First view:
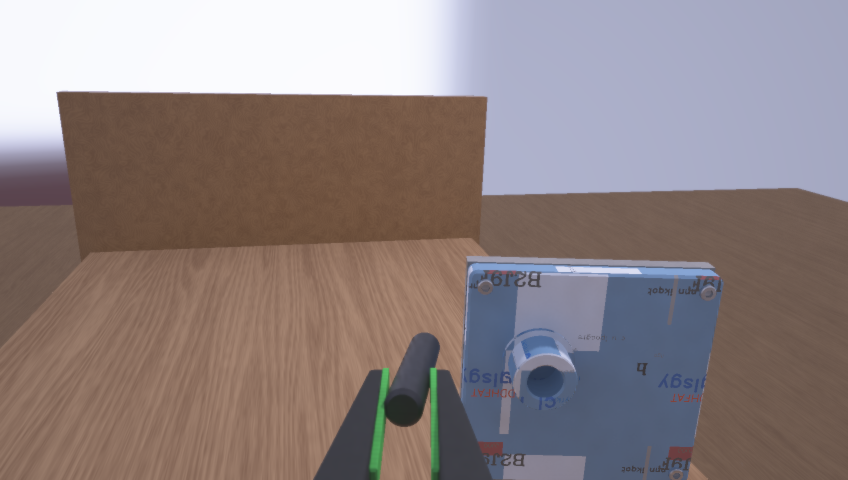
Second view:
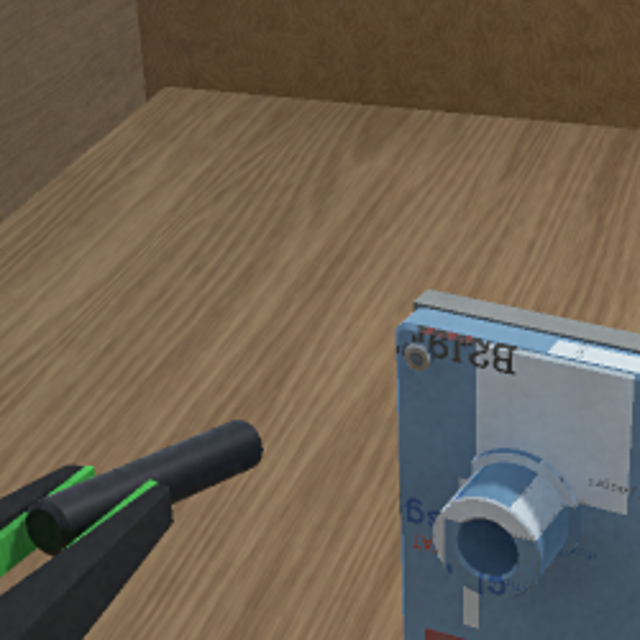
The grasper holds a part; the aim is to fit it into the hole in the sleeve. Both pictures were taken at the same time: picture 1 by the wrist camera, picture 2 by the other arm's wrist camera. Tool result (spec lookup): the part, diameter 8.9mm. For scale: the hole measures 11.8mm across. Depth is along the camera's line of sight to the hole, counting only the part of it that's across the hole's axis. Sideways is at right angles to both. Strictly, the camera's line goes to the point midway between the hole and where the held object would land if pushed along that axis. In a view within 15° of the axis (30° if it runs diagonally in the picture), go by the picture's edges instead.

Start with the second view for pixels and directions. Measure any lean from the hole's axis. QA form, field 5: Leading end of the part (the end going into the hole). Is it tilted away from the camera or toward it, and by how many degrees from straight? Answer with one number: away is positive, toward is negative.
4°

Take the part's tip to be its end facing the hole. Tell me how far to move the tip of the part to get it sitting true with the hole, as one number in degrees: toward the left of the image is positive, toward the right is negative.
11°

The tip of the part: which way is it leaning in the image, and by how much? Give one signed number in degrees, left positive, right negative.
-11°

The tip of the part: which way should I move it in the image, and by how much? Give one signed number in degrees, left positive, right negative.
11°

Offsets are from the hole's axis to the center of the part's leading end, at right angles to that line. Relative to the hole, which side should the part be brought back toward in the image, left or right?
Right
